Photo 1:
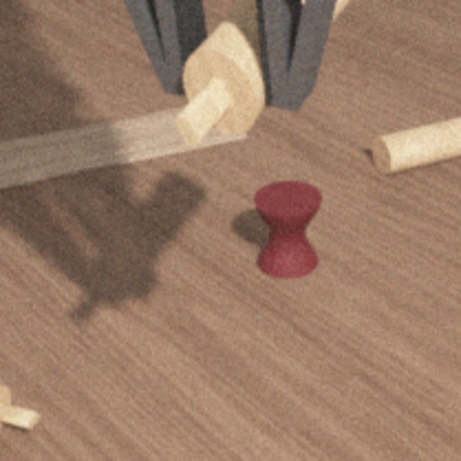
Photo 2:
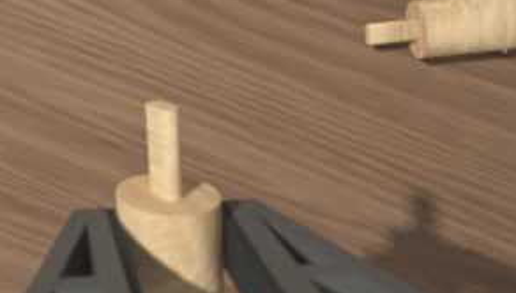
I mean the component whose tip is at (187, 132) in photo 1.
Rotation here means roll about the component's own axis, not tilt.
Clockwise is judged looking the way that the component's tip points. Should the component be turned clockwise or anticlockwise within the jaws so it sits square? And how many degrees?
anticlockwise, 21 degrees
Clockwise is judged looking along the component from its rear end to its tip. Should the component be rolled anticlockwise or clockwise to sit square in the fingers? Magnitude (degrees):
anticlockwise, 21 degrees
